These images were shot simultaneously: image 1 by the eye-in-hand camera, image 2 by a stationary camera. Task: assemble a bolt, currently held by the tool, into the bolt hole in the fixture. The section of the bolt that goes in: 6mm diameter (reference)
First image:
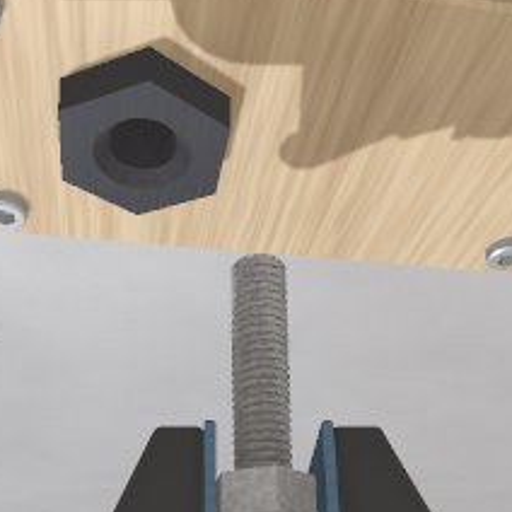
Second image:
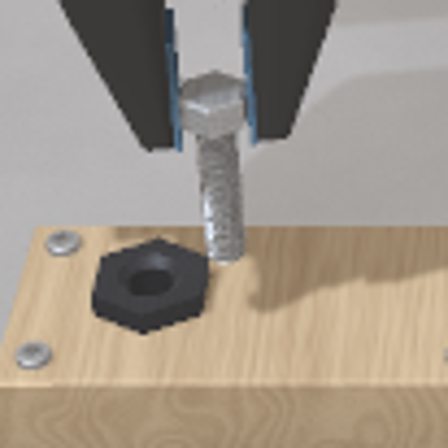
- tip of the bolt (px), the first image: (258, 268)
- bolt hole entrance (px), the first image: (142, 155)
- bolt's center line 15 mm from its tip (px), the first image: (261, 398)
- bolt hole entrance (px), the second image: (149, 275)
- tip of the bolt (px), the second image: (226, 252)
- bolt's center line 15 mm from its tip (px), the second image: (219, 168)
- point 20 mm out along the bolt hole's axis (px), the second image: (138, 166)
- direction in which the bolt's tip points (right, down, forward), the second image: [0.02, 0.88, 0.47]
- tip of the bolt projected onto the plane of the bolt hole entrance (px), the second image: (230, 297)
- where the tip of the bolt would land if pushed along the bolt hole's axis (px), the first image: (256, 201)

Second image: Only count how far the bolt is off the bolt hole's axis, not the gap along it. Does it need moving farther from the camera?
Yes.

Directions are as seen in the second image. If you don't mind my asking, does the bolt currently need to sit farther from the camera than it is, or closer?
farther
